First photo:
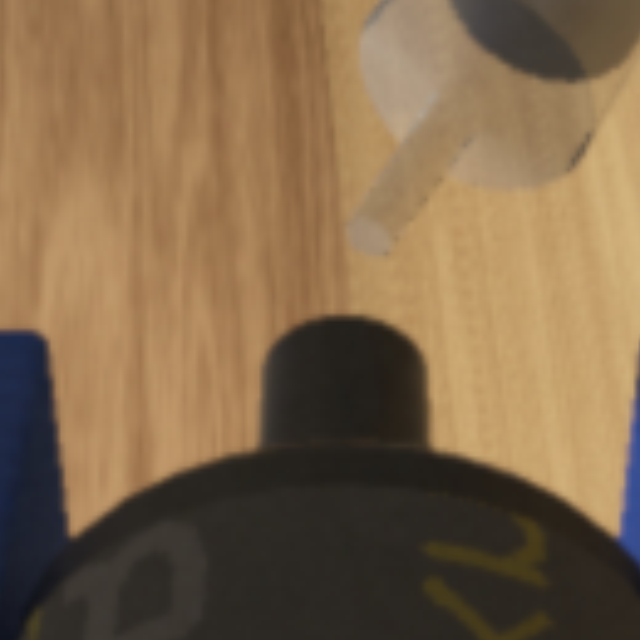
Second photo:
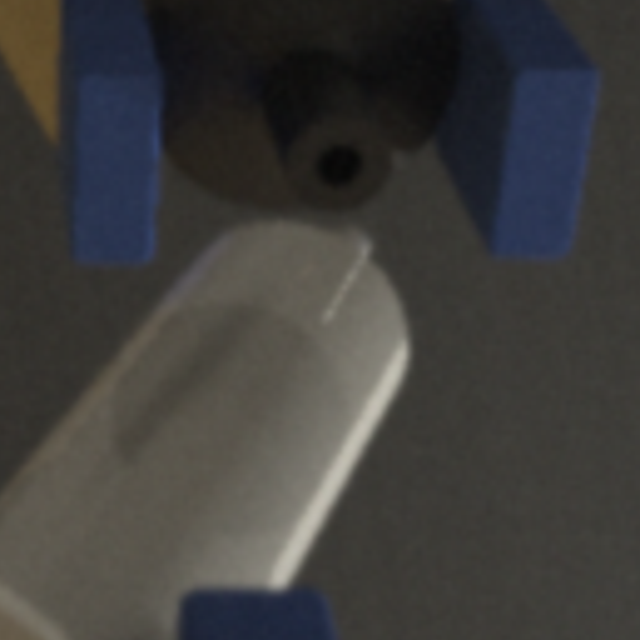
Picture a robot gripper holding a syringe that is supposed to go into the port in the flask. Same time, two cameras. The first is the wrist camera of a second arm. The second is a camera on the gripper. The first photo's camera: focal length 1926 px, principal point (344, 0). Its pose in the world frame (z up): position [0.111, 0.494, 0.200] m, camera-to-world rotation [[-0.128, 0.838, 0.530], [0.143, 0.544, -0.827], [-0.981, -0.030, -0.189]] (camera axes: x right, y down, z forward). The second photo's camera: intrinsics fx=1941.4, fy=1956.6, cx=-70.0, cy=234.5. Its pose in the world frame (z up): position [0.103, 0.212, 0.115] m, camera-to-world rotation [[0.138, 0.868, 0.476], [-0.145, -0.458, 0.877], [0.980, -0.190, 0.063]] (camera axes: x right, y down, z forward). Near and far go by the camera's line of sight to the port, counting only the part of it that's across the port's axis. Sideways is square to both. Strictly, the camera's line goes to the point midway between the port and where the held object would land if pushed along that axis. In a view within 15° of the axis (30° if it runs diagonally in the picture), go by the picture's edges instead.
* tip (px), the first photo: (368, 237)
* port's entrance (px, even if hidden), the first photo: (344, 377)
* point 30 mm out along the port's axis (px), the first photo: (344, 125)
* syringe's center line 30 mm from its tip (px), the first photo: (515, 29)
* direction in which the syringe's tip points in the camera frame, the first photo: [-0.44, 0.53, -0.72]
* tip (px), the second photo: (350, 243)
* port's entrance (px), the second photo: (339, 165)
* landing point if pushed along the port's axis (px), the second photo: (322, 171)
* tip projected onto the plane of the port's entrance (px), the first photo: (370, 384)
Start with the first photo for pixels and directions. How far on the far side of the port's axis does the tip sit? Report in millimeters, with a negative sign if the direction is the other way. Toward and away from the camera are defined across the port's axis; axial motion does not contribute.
+0.7
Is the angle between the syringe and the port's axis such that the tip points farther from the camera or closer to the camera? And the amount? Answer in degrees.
farther, 3 degrees
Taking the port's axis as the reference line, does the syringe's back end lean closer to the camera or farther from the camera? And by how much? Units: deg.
closer, 3 degrees
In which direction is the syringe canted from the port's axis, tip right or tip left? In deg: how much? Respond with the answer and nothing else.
left, 26 degrees
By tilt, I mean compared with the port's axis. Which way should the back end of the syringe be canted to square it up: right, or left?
It should be canted left.
